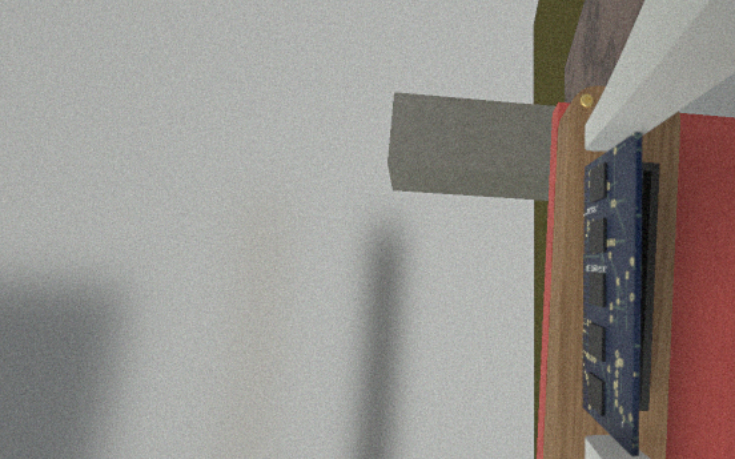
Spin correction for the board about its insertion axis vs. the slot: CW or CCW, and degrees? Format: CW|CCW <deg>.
CW 3

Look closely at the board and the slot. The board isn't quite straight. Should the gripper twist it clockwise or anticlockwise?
clockwise

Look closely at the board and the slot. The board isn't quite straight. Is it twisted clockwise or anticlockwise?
anticlockwise

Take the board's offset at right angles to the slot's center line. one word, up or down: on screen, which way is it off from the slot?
down

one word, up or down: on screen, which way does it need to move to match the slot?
up

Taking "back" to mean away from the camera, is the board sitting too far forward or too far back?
too far forward

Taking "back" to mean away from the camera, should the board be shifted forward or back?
back

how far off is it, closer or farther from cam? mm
closer, 19.4 mm

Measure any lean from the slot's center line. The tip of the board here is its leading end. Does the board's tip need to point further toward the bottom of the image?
Yes
